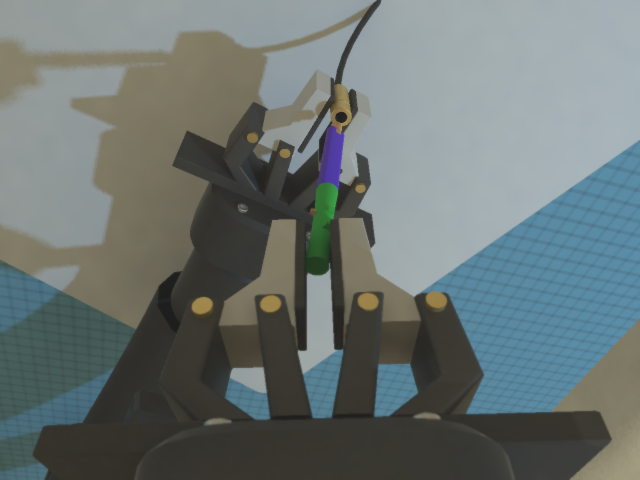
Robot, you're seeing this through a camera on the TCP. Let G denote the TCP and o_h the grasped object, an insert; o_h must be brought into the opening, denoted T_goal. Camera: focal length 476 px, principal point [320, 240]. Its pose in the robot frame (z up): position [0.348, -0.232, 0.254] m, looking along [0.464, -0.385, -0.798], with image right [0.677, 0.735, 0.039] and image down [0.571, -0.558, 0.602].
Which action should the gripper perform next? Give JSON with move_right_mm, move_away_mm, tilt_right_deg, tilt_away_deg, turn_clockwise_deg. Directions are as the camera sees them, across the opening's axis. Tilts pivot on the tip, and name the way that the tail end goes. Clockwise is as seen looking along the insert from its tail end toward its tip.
{"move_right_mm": 2.1, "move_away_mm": -1.7, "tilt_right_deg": 7, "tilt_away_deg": 0, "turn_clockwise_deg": 0}
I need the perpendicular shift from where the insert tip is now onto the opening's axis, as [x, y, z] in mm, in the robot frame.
[-0.1, 2.7, 0.1]
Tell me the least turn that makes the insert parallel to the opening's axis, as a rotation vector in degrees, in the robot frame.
[-5, 4, 0]
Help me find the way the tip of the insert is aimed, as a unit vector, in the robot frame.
[0.04, 0.14, -0.99]
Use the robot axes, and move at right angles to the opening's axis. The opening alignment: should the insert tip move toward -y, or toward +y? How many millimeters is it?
2.7 mm +y
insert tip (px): [336, 126]
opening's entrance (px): [341, 117]
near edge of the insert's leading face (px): [336, 121]
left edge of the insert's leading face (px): [331, 126]
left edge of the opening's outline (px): [335, 118]
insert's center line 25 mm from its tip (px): [331, 160]
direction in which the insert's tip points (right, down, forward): [0.09, -0.65, 0.75]
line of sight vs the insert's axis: 28°
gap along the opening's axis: 3.8 mm
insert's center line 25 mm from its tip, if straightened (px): [339, 159]
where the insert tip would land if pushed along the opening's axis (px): [336, 122]
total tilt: 7°
